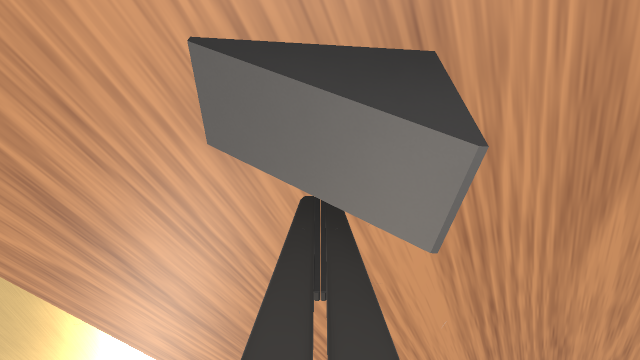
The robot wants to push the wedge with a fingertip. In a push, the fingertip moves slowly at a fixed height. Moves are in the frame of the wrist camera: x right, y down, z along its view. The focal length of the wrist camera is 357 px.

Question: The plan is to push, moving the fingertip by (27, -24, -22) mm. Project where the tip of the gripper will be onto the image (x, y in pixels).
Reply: (407, 126)

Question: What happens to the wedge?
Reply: It slides, and turns counterclockwise by about 25° (seen from above).

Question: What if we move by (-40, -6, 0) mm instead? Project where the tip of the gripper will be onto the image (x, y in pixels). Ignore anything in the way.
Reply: (212, 183)
